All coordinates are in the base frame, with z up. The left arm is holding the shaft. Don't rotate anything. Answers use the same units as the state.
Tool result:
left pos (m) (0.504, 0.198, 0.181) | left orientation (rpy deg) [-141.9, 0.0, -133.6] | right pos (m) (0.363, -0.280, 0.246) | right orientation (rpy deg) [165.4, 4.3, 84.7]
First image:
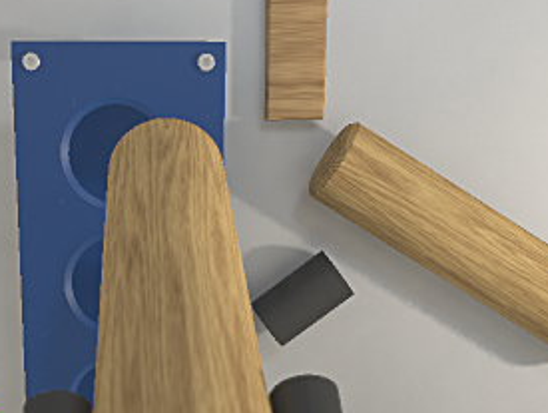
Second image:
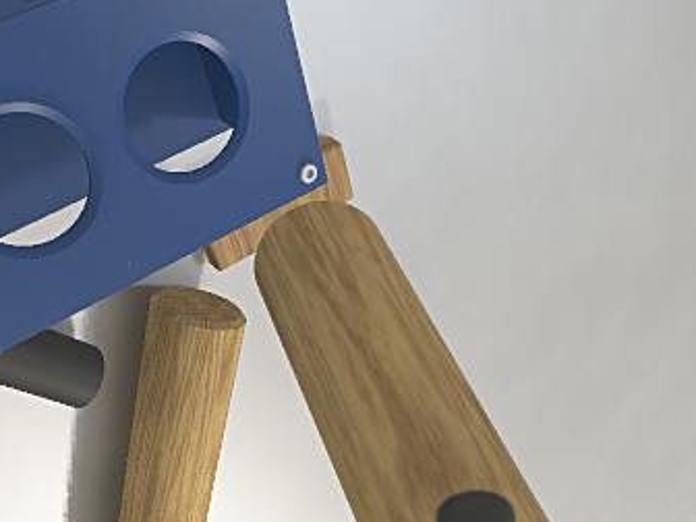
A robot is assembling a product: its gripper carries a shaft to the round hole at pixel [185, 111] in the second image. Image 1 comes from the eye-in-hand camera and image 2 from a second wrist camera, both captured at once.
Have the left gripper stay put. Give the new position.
(0.504, 0.198, 0.181)
